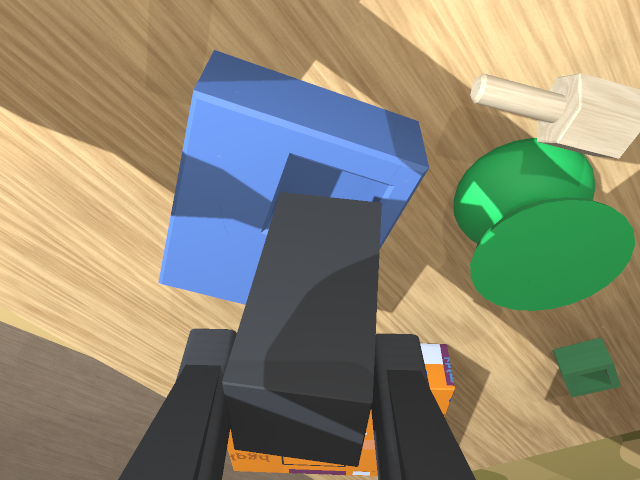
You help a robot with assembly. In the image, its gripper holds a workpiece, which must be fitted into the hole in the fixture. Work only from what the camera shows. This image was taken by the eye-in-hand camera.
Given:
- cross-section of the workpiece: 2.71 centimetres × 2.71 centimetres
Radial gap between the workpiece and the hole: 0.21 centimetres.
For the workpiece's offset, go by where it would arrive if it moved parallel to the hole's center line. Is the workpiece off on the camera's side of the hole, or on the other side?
the camera's side
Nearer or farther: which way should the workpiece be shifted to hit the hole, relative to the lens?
Farther
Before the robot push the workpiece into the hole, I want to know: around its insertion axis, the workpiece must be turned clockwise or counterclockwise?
Clockwise
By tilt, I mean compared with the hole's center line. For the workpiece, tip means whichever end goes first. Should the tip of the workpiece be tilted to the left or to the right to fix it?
The tip should be tilted to the left.
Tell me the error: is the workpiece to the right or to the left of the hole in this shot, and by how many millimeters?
To the right, 1 millimeter
